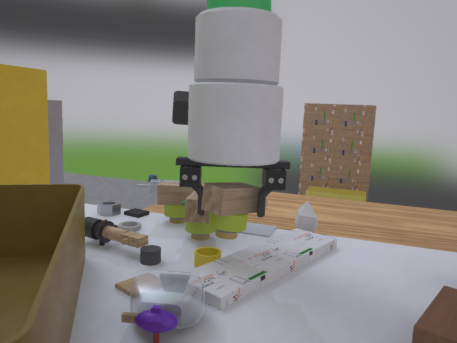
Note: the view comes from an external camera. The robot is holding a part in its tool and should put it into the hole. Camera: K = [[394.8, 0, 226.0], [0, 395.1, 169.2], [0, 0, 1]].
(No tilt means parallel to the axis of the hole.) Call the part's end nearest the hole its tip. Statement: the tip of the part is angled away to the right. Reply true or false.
false

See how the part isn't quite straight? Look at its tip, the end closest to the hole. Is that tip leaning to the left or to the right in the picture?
Left

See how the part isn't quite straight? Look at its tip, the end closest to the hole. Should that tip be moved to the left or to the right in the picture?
Right

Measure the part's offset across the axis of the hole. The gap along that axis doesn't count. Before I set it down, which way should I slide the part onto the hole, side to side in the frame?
Left
